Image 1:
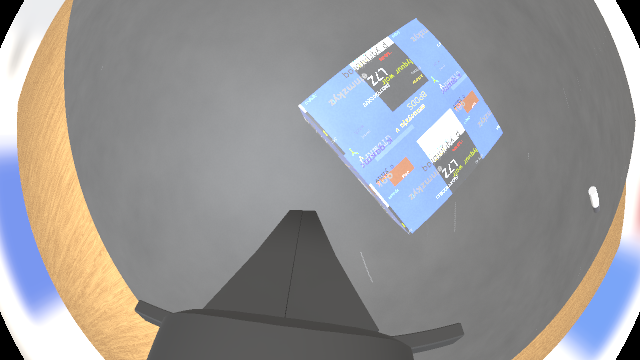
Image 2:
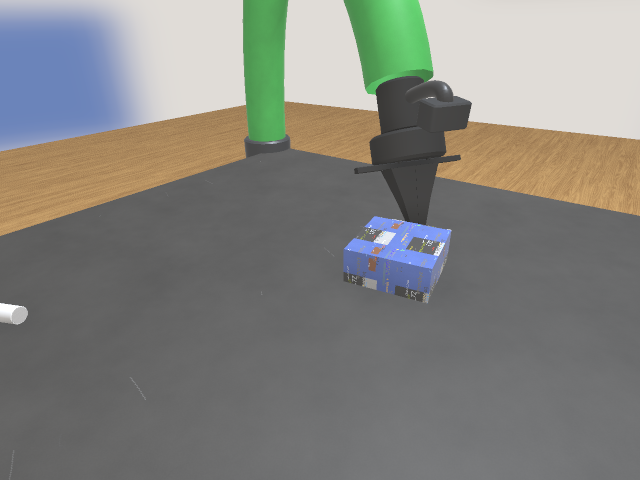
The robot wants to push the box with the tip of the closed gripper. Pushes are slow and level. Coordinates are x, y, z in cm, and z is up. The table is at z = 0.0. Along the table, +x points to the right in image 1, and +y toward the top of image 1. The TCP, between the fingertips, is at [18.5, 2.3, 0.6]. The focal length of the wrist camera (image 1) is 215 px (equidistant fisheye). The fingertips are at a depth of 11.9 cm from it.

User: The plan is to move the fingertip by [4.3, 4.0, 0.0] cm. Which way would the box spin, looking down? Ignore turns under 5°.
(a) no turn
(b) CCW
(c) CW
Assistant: a

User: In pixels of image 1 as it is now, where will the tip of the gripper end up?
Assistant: [380, 141]

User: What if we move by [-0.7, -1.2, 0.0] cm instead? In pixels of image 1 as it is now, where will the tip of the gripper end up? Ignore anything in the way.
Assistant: [291, 233]

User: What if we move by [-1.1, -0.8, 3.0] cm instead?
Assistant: [272, 247]
